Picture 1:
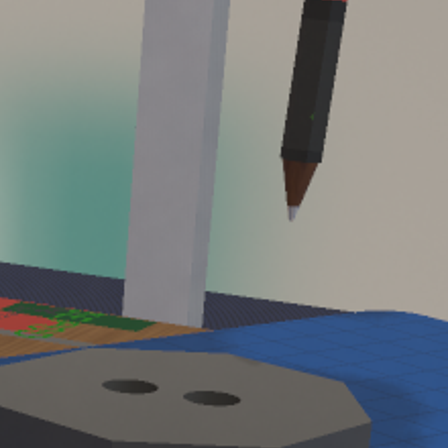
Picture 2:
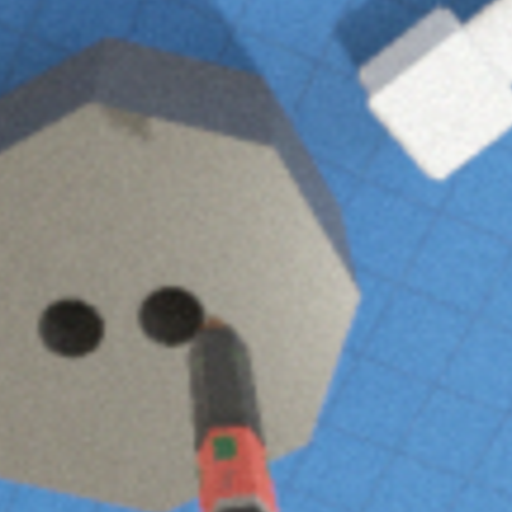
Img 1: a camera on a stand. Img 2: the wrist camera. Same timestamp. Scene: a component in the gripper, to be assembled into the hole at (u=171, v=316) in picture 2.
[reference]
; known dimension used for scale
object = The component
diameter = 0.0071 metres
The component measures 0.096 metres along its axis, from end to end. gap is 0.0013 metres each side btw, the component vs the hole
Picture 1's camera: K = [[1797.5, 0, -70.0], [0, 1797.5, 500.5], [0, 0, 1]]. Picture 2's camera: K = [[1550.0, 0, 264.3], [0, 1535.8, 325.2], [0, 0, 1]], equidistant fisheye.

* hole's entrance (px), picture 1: (212, 398)
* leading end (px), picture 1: (290, 221)
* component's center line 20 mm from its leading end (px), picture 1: (309, 101)
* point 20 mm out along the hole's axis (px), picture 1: (222, 282)
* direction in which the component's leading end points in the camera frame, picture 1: [-0.10, 0.95, 0.30]
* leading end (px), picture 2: (213, 316)
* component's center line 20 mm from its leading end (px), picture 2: (222, 386)
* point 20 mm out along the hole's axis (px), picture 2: (169, 381)
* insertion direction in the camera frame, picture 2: [-0.04, -0.43, 0.90]
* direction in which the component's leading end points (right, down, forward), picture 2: [-0.08, -0.39, 0.92]
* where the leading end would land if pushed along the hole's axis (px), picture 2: (211, 227)
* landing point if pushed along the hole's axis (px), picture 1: (274, 387)
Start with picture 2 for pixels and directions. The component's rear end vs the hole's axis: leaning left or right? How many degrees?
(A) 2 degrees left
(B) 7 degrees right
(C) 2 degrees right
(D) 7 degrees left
C
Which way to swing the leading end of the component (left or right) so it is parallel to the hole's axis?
right
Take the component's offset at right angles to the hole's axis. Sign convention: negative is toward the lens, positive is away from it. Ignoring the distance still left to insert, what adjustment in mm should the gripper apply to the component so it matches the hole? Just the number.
14
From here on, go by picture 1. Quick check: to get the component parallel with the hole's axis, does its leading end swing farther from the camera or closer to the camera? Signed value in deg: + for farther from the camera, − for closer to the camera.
+2
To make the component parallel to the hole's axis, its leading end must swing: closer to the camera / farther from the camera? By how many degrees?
2 degrees farther
